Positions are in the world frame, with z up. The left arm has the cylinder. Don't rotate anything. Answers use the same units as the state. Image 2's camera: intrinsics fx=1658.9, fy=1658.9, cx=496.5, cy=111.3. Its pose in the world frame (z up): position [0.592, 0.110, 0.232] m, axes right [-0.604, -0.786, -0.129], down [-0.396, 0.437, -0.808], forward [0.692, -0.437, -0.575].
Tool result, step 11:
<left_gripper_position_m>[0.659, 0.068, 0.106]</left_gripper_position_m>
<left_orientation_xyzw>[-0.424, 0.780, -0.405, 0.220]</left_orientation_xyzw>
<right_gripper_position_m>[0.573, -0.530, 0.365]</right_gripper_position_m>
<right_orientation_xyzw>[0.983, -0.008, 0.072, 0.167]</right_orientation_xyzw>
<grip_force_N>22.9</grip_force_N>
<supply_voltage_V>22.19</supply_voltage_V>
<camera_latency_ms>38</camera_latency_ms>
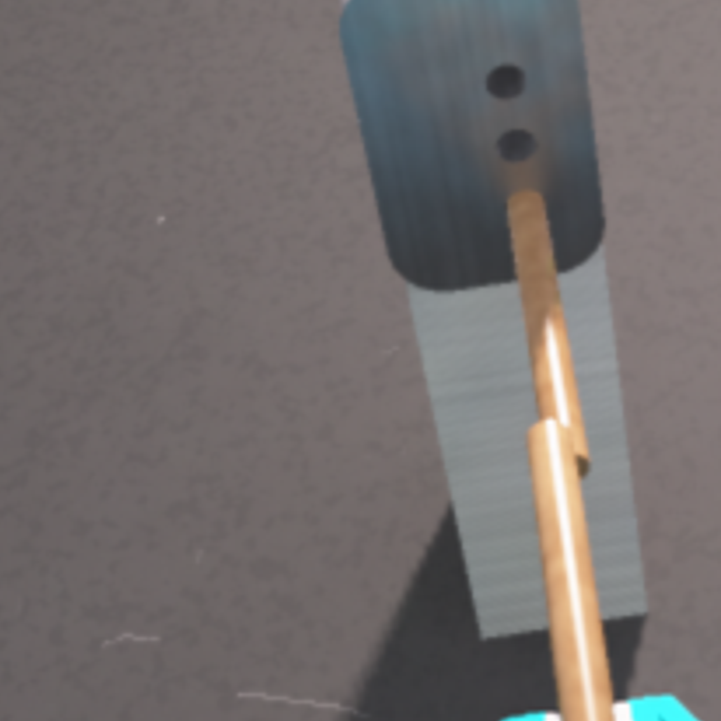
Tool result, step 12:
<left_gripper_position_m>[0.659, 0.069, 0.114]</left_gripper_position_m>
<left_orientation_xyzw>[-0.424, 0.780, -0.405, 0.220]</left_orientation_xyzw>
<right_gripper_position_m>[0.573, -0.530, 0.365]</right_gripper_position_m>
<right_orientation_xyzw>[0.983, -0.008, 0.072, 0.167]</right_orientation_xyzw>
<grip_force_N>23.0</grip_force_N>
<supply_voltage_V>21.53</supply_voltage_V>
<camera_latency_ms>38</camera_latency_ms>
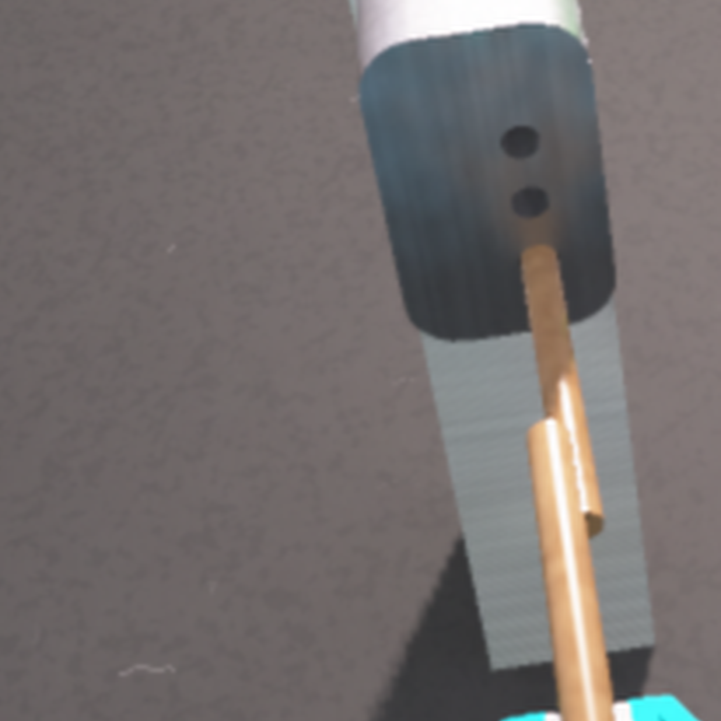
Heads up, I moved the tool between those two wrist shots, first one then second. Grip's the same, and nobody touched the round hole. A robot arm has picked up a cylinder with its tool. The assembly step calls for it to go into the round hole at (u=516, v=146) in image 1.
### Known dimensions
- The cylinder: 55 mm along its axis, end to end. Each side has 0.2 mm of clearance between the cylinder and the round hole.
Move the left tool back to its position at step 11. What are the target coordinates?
[0.659, 0.068, 0.106]
